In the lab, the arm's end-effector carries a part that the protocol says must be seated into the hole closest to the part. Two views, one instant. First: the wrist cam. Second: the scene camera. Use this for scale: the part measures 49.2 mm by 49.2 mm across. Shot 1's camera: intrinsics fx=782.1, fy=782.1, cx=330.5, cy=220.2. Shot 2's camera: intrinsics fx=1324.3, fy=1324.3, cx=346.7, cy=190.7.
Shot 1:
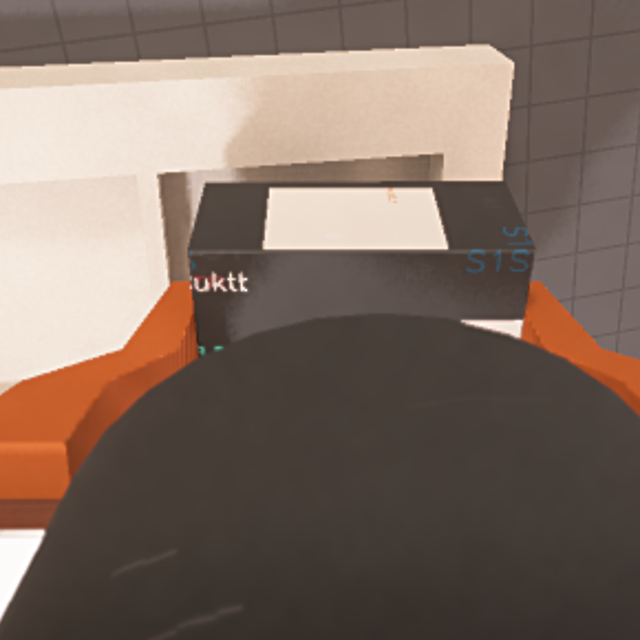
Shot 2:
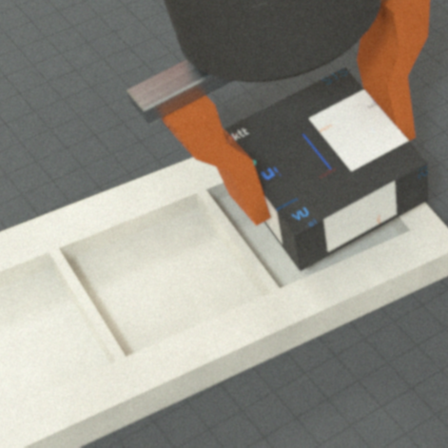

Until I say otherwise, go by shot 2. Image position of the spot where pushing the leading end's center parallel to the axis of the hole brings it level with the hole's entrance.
(324, 200)
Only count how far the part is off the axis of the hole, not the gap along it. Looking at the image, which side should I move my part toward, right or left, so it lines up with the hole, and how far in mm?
Left, 5.9 mm
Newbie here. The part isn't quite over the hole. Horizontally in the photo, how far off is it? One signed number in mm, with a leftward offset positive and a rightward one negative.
-5.9 mm
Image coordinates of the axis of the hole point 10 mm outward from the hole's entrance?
(307, 189)
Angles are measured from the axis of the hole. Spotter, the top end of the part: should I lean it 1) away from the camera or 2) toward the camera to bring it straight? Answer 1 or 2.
1
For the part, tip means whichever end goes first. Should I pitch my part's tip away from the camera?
No.
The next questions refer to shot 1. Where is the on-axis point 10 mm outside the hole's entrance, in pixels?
(315, 316)
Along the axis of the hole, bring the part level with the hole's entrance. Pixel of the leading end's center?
(344, 280)
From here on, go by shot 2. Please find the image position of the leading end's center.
(325, 185)
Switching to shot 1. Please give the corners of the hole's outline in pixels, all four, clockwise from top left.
(156, 173), (444, 153), (428, 378), (182, 406)
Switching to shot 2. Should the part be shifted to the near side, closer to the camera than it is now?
Yes
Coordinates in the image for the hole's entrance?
(307, 209)
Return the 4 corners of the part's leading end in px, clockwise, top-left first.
(225, 170), (348, 106), (428, 201), (300, 272)
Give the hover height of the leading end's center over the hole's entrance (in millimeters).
7.3
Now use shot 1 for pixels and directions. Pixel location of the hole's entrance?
(306, 286)
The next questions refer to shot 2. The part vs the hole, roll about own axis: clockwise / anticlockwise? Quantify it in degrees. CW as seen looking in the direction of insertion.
0°
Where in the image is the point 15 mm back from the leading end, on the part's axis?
(322, 158)
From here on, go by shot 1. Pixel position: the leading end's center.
(352, 301)
